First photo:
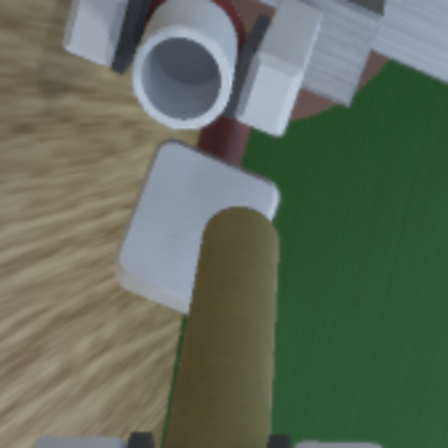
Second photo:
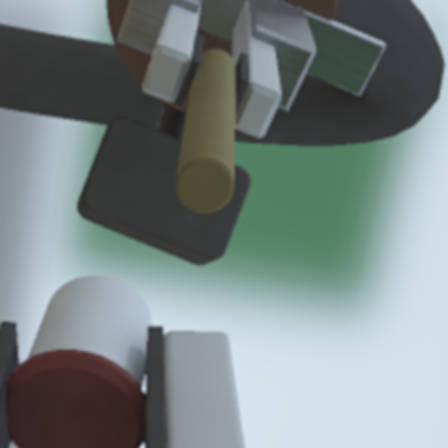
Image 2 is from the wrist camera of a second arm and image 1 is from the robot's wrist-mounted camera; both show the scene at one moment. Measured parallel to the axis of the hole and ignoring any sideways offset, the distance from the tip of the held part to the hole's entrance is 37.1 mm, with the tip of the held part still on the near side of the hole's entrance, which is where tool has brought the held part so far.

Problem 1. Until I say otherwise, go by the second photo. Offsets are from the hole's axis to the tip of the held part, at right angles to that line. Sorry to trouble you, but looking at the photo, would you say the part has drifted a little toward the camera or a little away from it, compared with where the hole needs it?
toward
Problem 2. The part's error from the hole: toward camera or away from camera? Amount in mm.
Toward camera, 8.3 mm.
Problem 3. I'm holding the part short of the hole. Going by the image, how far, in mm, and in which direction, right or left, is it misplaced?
12.7 mm, right
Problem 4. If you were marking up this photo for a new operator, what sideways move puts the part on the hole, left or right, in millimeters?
Left, 12.7 mm
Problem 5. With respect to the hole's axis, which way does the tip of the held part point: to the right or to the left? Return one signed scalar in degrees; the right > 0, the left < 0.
0
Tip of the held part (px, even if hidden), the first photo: (240, 241)
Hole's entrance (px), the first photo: (181, 79)
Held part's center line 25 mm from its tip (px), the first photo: (231, 325)
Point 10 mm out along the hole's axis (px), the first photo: (175, 98)
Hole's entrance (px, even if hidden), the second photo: (99, 321)
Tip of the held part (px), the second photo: (204, 187)
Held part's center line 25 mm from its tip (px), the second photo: (208, 139)
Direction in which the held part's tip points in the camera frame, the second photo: [-0.09, 0.56, -0.82]
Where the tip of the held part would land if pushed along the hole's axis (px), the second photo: (195, 288)
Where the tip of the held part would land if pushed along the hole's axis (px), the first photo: (250, 150)
